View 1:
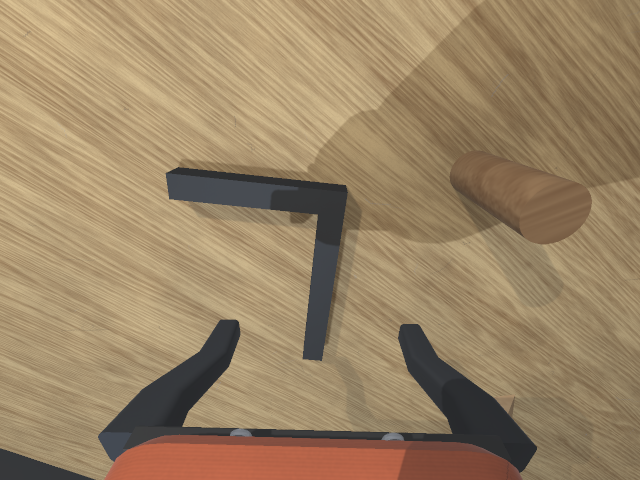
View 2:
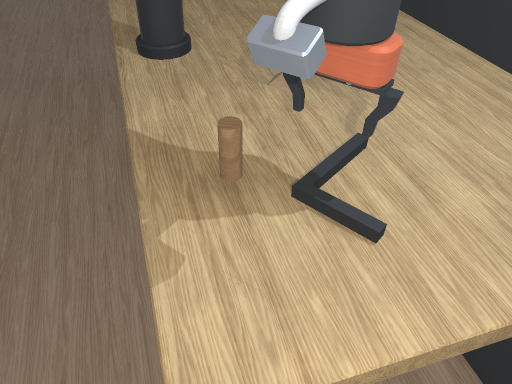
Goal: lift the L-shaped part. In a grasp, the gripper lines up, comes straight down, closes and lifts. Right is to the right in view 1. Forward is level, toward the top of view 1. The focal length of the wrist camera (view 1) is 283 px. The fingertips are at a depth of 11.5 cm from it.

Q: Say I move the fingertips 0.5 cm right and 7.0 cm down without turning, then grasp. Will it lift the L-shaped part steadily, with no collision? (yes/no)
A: yes

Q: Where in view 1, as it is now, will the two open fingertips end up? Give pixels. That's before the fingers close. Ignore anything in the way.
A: [277, 247] and [380, 250]

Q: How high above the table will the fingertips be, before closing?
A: 0.4 cm

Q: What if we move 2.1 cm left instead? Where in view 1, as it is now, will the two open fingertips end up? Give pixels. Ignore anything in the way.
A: [187, 327] and [346, 331]

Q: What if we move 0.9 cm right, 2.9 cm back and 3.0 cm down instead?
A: [277, 328] and [395, 331]
